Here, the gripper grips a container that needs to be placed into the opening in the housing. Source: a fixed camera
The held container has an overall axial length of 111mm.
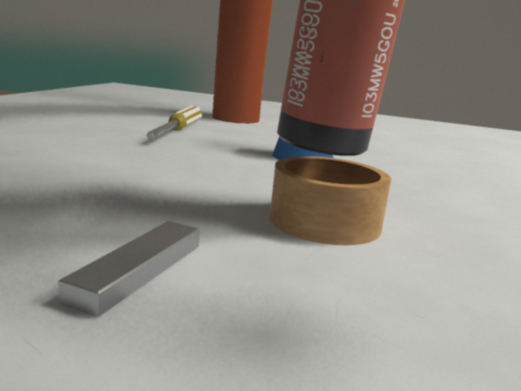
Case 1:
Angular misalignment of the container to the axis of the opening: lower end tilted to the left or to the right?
left
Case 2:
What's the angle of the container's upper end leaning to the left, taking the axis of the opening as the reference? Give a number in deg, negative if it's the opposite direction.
-4
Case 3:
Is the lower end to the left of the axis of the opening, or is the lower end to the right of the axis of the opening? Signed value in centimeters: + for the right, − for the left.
-0.8
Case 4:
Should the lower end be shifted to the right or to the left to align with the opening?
right
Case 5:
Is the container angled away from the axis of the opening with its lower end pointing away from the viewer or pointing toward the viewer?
away
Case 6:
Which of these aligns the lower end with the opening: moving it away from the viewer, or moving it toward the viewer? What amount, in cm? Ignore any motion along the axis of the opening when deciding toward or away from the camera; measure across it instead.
Can't tell exactly from this view: probably between 0.7 cm toward and 0.3 cm away. A closer look or another angle would help.
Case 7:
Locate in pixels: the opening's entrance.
[332, 170]
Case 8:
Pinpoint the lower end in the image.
[321, 142]
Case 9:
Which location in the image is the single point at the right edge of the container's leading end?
[363, 150]
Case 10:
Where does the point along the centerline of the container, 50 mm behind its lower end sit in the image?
[341, 49]
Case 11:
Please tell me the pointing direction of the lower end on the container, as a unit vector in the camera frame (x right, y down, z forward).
[-0.16, 0.92, 0.35]
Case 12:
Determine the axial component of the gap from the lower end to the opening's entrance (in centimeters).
1.4 cm
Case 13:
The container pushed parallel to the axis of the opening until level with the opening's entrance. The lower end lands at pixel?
[318, 167]
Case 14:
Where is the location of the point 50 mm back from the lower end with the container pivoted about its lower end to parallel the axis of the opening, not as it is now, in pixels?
[333, 48]
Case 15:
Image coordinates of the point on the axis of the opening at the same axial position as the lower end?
[335, 145]
